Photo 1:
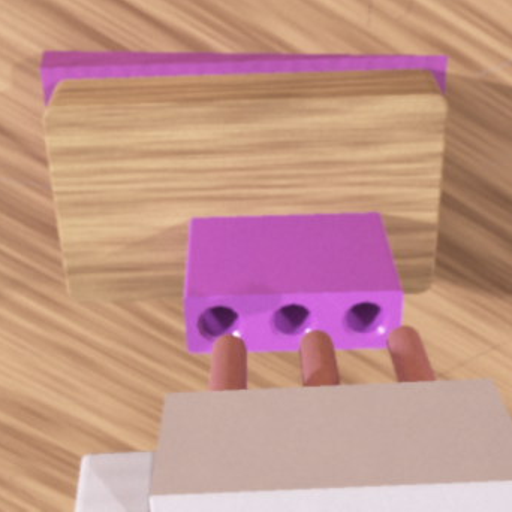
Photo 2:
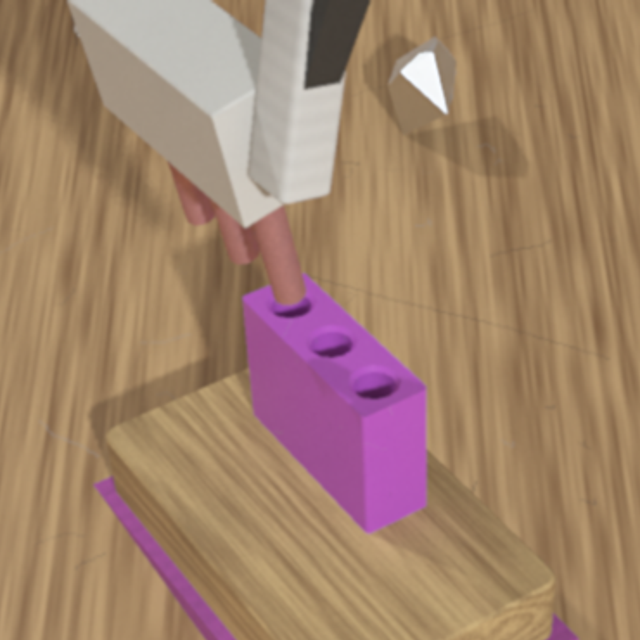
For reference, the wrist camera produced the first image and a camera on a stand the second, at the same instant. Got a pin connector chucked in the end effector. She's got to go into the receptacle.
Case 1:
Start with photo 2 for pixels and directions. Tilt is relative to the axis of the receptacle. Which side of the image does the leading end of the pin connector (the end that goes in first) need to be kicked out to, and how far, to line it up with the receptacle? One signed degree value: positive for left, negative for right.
9°
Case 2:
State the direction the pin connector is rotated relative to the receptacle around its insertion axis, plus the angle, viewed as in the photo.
counterclockwise, 2°
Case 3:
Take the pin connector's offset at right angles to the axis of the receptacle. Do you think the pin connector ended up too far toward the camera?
Yes
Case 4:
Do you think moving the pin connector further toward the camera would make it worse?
Yes
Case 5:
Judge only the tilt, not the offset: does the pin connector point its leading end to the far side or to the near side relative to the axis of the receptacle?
far side
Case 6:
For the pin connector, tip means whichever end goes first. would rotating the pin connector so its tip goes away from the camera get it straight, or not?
no
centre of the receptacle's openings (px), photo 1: [293, 322]
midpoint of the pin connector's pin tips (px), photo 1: [316, 344]
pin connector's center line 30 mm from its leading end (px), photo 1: [336, 486]
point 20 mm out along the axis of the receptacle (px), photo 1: [301, 408]
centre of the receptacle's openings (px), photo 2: [331, 341]
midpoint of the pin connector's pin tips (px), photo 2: [244, 253]
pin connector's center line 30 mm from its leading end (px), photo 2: [194, 85]
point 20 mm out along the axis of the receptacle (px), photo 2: [326, 235]
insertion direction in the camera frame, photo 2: [0.04, 0.71, 0.70]
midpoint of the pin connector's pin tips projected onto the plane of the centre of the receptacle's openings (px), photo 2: [254, 365]
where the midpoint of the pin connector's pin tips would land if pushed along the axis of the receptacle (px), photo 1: [304, 258]
